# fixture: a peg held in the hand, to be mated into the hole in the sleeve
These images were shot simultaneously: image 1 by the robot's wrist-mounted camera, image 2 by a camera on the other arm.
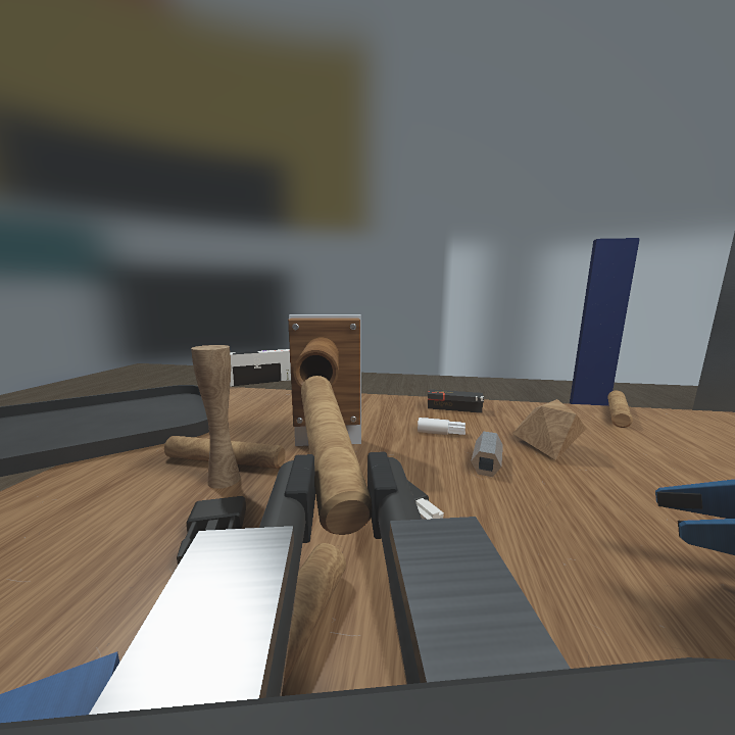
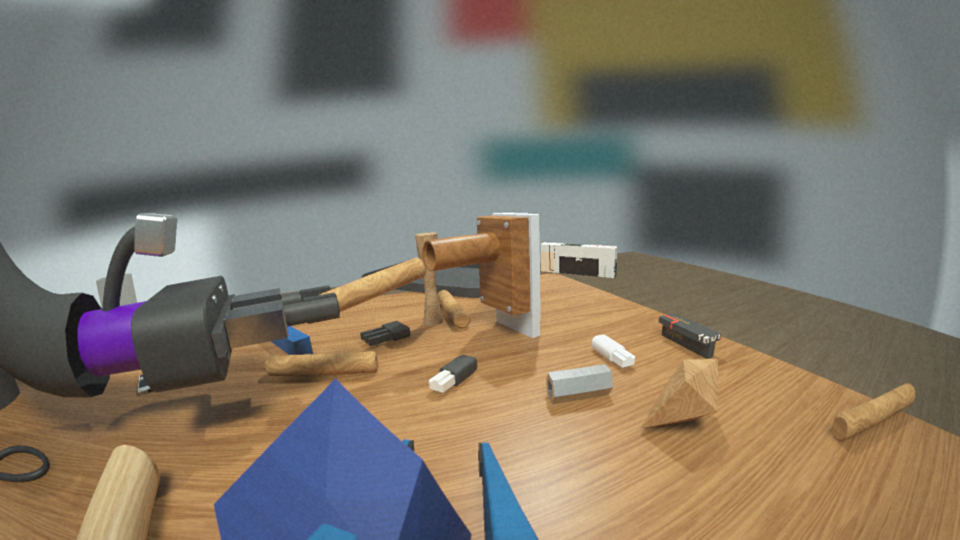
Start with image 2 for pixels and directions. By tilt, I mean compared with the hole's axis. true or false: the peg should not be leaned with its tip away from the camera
true
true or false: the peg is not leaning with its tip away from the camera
false
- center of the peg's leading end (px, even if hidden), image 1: [316, 388]
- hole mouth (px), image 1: [316, 372]
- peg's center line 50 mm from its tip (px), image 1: [327, 435]
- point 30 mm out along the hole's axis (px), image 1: [311, 385]
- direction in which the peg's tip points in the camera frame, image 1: [-0.24, -0.37, 0.90]
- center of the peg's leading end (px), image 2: [421, 266]
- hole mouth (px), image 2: [429, 255]
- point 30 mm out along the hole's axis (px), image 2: [394, 261]
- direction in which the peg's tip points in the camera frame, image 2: [0.73, -0.32, 0.61]
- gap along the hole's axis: 8.1 mm
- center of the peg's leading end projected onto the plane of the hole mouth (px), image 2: [429, 265]
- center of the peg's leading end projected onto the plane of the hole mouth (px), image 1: [317, 385]
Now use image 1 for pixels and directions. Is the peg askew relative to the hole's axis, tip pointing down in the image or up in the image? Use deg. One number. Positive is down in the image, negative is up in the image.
-9.0
